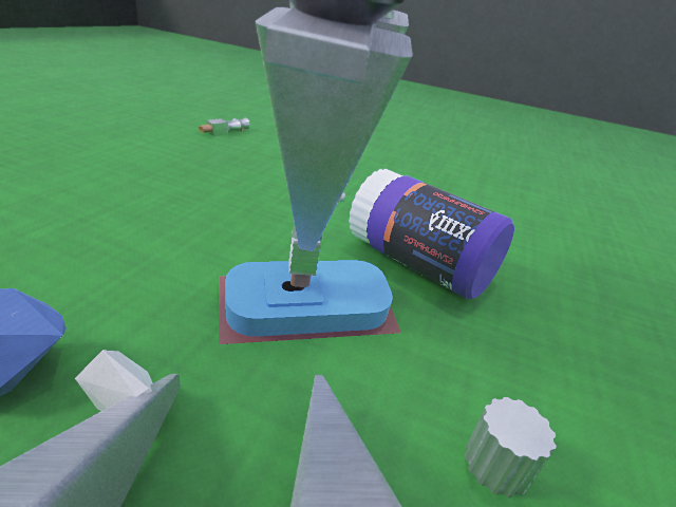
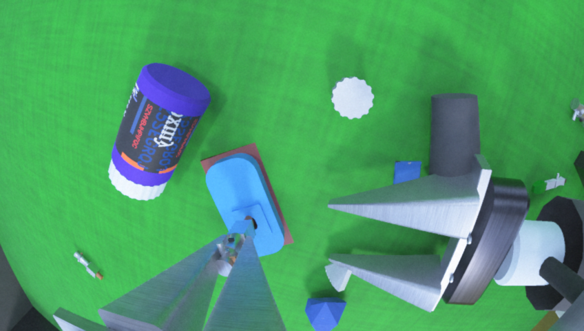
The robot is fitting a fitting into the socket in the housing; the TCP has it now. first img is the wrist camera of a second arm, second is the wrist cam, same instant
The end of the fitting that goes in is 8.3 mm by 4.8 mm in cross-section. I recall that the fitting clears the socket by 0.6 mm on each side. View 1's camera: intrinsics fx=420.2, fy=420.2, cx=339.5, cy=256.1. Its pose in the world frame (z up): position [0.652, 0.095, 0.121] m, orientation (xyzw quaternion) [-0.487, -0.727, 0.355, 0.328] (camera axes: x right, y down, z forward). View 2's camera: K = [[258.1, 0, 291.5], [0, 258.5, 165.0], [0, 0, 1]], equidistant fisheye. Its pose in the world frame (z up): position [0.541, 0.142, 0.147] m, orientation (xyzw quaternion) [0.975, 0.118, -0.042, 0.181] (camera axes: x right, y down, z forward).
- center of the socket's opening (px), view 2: (251, 223)
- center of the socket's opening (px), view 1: (293, 285)
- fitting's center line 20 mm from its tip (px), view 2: (239, 238)
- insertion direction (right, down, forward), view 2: [0.01, -0.31, 0.95]
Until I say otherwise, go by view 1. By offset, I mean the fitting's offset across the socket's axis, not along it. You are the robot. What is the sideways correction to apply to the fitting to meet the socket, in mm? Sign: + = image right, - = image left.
-2.7 mm
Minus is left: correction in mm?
-2.7 mm
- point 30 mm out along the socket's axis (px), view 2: (243, 252)
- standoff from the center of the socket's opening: 1.0 mm
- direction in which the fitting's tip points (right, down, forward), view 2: [0.14, -0.31, 0.94]
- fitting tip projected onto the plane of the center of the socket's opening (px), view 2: (249, 220)
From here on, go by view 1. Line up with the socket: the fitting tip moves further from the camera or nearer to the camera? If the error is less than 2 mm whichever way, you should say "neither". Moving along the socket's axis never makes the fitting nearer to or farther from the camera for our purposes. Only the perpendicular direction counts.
neither
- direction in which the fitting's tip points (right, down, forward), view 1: [-0.16, 0.84, 0.52]
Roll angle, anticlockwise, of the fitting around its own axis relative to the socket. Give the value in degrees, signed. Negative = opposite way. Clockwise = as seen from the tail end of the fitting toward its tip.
-7
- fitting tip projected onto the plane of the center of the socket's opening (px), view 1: (299, 285)
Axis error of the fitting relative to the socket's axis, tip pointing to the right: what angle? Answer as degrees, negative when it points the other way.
0
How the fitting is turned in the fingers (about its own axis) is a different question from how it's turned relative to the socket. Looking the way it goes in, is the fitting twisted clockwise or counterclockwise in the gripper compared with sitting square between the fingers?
It's twisted counterclockwise in the gripper.
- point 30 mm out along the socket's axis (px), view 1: (300, 227)
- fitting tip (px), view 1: (300, 283)
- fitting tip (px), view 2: (249, 220)
